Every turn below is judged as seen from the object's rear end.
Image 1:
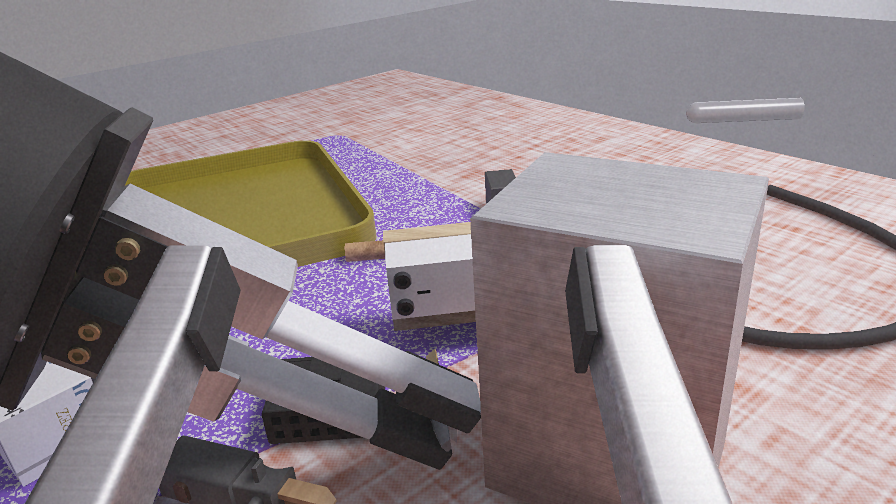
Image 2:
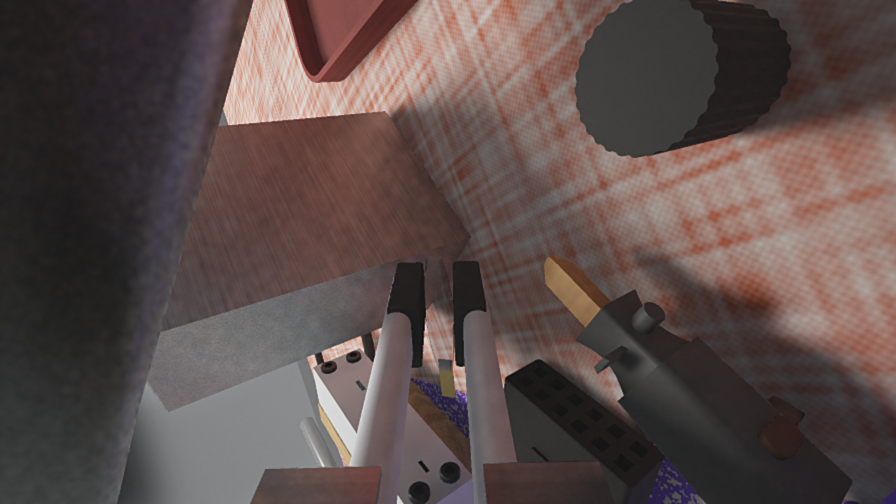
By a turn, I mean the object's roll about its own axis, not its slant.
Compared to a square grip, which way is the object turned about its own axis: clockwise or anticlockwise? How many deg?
Clockwise, 16 deg
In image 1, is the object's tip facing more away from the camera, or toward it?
Away
